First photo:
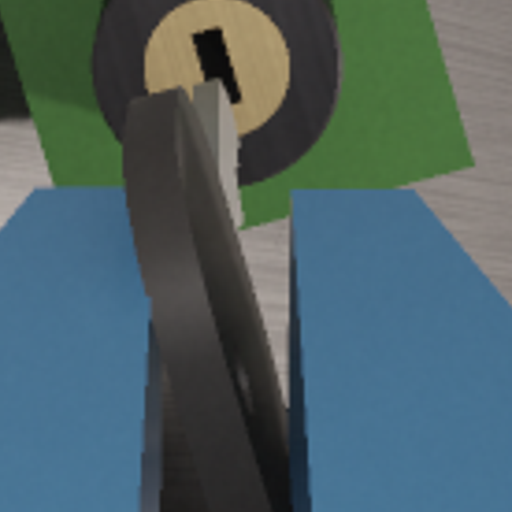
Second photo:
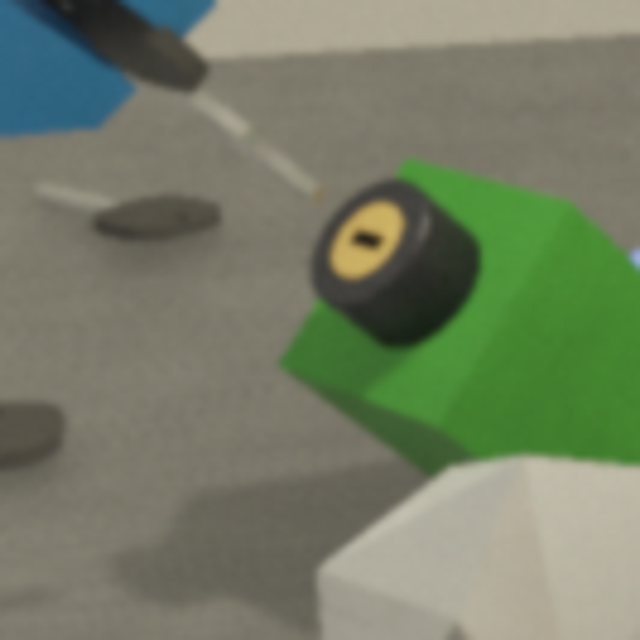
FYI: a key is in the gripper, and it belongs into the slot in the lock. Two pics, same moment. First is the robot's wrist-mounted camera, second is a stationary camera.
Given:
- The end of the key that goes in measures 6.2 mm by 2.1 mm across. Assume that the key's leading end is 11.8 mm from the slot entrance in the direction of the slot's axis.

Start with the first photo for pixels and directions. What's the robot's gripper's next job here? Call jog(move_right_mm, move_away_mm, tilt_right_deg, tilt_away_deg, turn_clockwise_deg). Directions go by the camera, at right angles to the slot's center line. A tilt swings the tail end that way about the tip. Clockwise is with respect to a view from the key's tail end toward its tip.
jog(-0.1, 0.0, 0, 0, 0)

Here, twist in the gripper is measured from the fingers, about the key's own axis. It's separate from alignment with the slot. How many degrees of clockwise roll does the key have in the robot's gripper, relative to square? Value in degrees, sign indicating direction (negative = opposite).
-16

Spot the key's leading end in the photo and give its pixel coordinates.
[217, 108]

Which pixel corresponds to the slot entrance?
[216, 67]

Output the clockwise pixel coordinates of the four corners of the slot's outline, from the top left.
[190, 34], [220, 25], [243, 101], [213, 109]

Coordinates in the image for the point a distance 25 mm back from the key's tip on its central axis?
[217, 216]

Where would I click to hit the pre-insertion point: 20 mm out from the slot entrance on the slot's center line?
[216, 139]

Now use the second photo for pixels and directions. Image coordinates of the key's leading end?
[317, 198]

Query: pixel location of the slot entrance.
[367, 239]

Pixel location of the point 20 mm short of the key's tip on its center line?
[226, 123]

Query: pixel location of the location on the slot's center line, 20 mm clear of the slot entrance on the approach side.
[280, 168]

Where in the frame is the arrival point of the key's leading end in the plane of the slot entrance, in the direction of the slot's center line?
[367, 239]

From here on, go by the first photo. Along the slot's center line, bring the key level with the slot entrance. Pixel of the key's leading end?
[218, 68]
